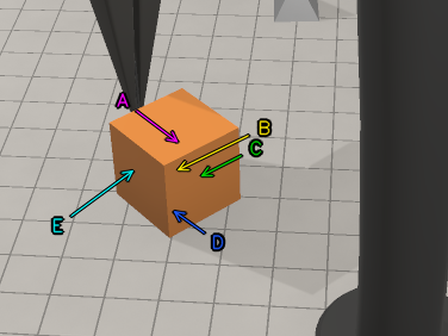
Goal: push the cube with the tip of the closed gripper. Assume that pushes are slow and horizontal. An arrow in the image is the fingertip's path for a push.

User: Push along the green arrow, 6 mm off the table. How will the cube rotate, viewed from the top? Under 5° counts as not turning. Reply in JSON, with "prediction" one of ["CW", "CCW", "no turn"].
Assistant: {"prediction": "no turn"}

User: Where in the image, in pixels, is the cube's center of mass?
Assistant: (175, 161)

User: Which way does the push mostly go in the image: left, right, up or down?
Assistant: left

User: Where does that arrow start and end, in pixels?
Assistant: From (241, 155) to (202, 175)
